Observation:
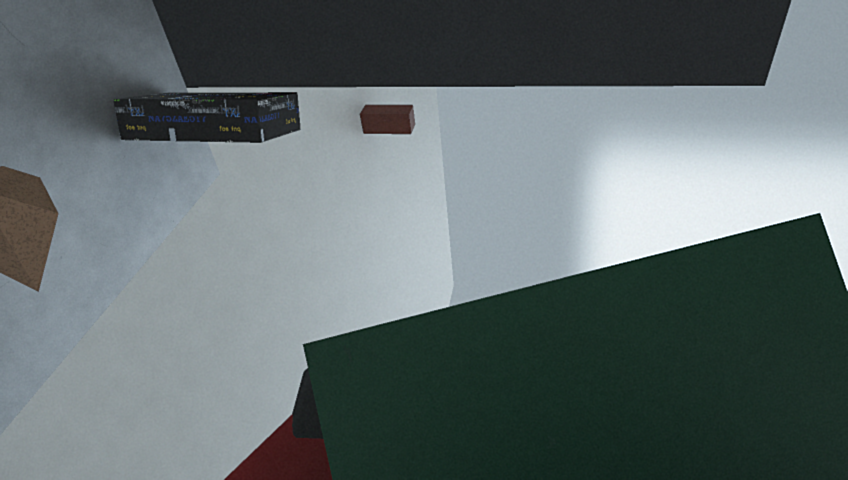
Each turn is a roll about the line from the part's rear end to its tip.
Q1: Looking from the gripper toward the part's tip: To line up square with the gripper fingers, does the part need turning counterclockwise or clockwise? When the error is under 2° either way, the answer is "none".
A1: Clockwise

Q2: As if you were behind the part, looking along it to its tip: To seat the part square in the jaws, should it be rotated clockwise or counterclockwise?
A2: Clockwise

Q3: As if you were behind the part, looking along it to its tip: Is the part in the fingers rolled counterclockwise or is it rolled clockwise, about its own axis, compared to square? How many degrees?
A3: Counterclockwise, 17°
